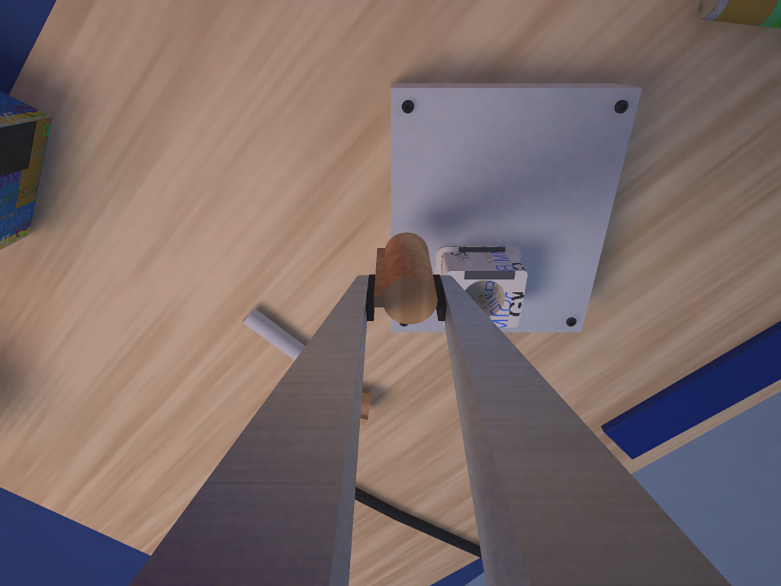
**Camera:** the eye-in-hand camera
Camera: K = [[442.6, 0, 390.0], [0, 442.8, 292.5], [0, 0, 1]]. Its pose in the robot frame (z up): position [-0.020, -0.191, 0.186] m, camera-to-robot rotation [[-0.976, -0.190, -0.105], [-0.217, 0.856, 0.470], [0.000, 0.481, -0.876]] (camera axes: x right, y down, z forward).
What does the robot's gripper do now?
Move the held object 21.9 mm right and 25.0 mm farther from the camera. Then slide it straight in.
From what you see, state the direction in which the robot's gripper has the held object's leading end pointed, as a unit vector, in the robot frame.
[0.00, 0.00, -1.00]
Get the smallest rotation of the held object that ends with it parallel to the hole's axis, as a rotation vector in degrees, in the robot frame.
[0, 0, 0]
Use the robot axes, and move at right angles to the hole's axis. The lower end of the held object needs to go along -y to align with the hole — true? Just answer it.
no
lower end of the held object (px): (406, 253)
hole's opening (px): (483, 300)
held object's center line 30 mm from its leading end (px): (409, 297)
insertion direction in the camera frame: [0.00, -0.48, 0.88]
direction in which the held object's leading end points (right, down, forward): [0.00, -0.48, 0.88]
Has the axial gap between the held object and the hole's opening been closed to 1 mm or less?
yes
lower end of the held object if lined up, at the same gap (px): (484, 300)
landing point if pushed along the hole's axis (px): (406, 253)
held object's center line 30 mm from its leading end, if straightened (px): (409, 297)
